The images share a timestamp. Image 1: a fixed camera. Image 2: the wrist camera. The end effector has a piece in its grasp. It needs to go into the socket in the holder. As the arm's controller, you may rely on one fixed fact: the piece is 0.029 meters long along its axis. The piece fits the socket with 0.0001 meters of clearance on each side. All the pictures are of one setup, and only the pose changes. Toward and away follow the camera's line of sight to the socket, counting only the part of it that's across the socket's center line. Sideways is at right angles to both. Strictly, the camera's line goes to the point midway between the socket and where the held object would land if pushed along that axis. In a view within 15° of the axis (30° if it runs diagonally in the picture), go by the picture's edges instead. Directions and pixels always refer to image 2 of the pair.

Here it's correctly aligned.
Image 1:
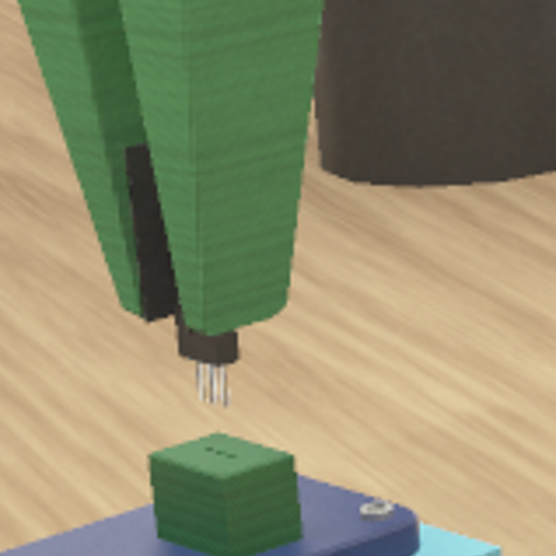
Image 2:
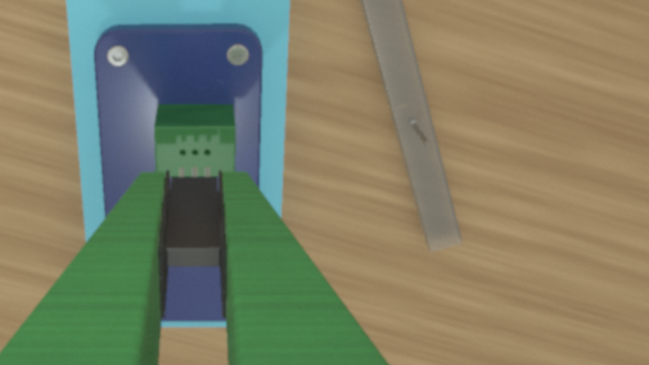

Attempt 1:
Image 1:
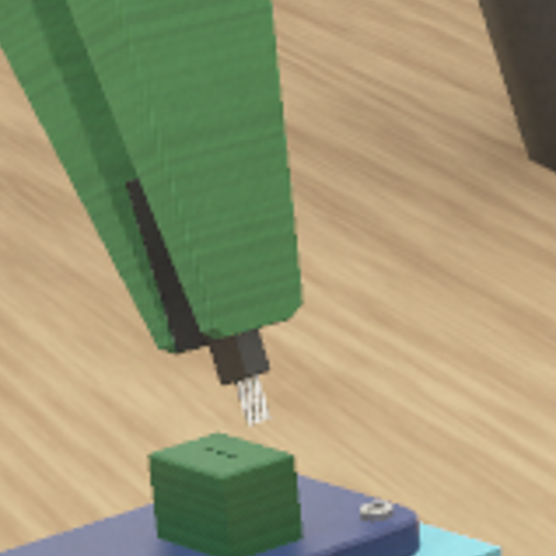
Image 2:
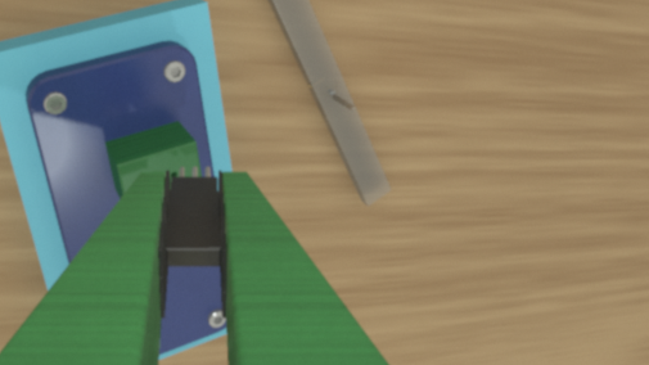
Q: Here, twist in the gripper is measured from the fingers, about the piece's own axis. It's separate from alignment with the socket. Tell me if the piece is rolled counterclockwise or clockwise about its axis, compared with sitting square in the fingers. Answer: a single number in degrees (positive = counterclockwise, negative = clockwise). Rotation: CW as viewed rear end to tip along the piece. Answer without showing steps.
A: 0
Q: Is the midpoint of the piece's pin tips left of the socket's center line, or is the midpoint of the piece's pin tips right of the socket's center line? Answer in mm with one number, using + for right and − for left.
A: 6.4
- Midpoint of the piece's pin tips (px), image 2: (194, 168)
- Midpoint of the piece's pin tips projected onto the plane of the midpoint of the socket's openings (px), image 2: (187, 159)
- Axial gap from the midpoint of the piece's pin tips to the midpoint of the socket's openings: 4.6 mm

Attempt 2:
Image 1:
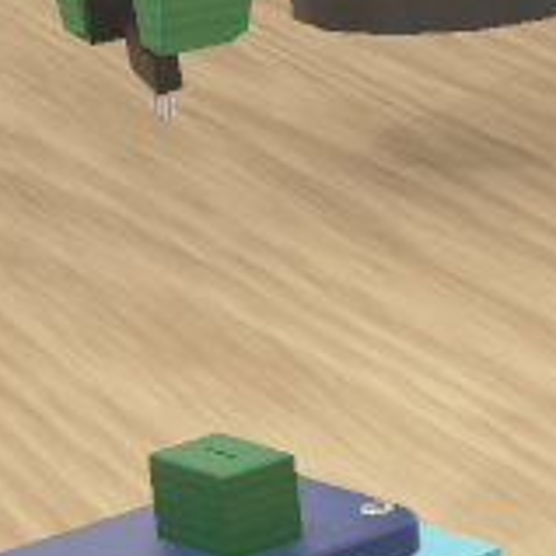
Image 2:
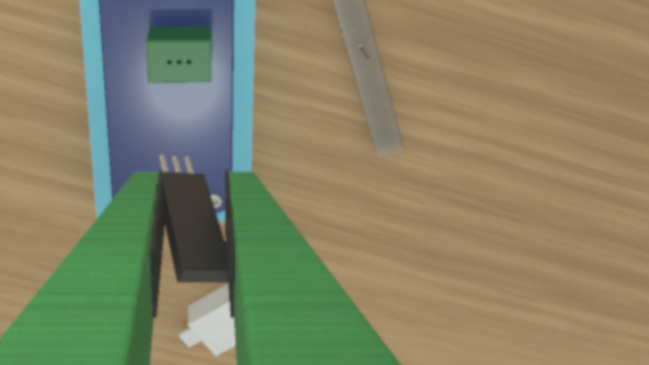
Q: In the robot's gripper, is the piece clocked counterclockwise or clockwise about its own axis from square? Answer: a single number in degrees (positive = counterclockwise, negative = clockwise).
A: -15
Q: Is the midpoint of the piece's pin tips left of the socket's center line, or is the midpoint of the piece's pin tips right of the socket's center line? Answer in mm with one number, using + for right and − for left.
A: 0.7
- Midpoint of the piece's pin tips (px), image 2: (174, 157)
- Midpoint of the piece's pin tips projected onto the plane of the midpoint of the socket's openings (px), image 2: (180, 72)
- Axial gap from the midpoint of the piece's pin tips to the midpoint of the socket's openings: 45.3 mm
